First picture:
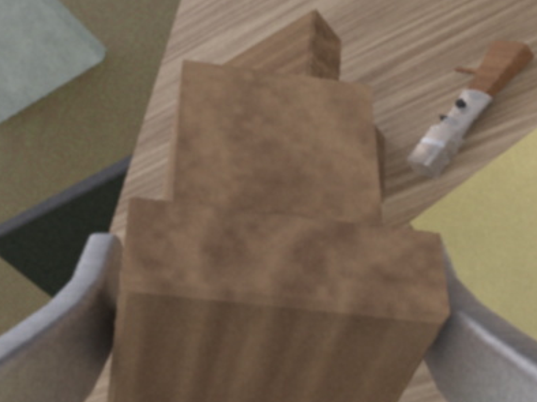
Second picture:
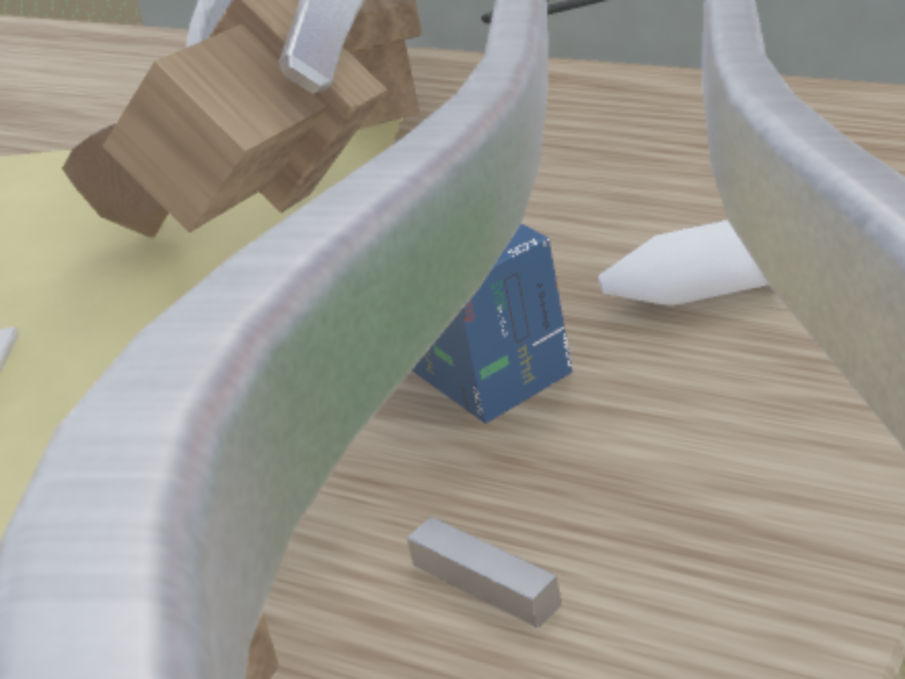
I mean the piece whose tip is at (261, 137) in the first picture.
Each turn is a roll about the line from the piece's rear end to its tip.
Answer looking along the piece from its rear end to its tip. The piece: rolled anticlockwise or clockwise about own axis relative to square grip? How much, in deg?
Clockwise, 10°
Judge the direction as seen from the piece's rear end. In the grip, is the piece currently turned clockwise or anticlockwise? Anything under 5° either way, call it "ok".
Clockwise
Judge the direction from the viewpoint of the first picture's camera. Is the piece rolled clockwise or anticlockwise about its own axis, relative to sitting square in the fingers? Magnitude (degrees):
Clockwise, 10°
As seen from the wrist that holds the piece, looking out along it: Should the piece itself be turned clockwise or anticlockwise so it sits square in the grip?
Anticlockwise
